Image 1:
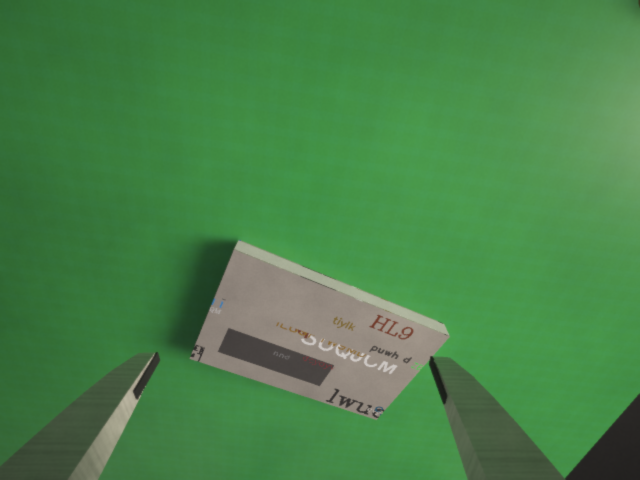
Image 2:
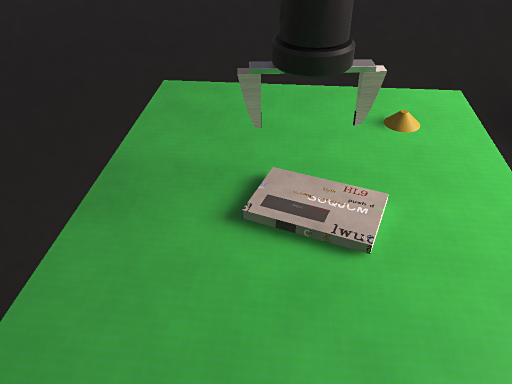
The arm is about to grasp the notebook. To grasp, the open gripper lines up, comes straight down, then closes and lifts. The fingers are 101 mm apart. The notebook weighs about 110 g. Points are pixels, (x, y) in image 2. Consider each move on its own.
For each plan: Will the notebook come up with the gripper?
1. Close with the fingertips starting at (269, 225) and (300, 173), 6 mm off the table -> Yes
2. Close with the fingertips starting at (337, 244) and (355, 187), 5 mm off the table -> Yes
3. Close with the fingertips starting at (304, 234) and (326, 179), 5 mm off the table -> Yes
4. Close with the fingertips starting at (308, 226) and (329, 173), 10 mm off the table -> No
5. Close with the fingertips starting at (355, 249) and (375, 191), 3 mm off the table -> Yes
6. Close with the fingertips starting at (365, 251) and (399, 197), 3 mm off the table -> No
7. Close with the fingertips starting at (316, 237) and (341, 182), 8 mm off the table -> Yes
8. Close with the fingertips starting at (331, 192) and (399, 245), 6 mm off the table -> No
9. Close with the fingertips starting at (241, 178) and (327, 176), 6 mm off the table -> No
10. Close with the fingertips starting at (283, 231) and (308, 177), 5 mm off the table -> Yes
